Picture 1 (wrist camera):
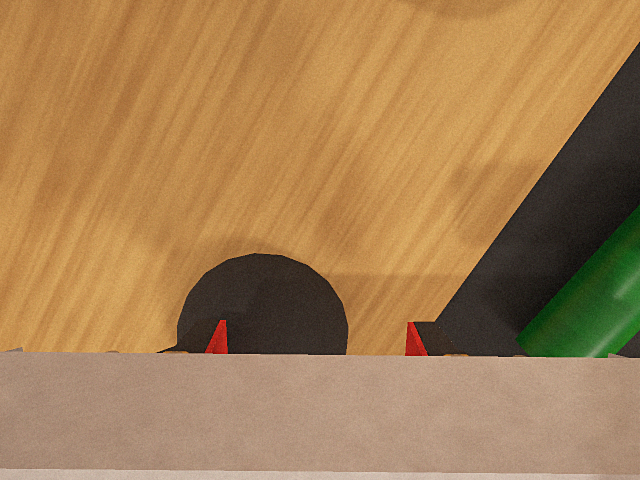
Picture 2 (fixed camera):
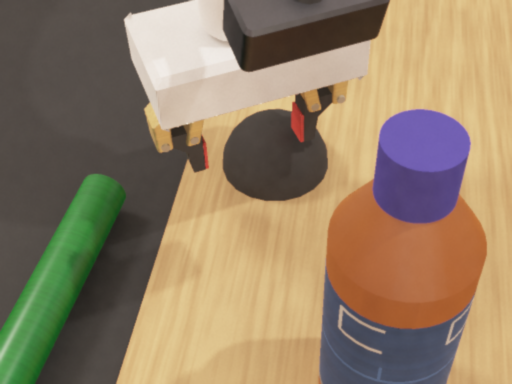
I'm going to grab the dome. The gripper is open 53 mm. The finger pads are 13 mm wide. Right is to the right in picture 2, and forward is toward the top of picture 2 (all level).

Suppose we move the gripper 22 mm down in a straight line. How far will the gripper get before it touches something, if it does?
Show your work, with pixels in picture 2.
Path of the gripper's tip: (251, 147) to (252, 175)
Height above the table: 33 mm to 11 mm
After 4 mm, a finger hits the dome at (292, 133).
Answer: About 4 mm
